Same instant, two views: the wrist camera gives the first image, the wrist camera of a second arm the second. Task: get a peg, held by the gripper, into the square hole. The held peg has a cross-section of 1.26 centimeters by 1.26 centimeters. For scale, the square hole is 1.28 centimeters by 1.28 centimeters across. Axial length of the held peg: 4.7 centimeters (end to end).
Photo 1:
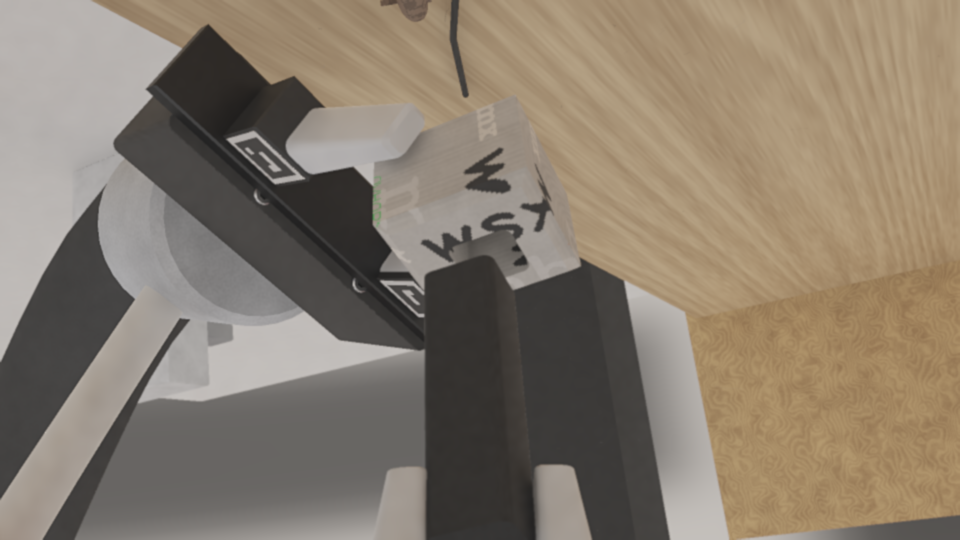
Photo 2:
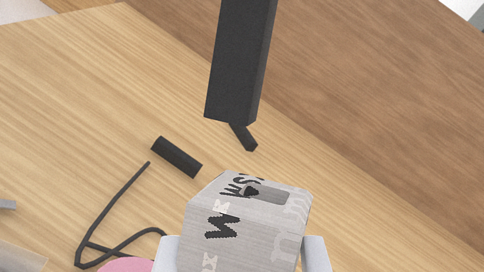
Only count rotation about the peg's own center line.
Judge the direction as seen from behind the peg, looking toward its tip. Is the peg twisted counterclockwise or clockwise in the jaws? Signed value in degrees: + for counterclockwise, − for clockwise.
+22
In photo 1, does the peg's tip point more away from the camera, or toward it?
away
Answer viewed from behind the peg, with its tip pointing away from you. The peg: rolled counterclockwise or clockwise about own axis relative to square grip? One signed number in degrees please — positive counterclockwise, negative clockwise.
+22
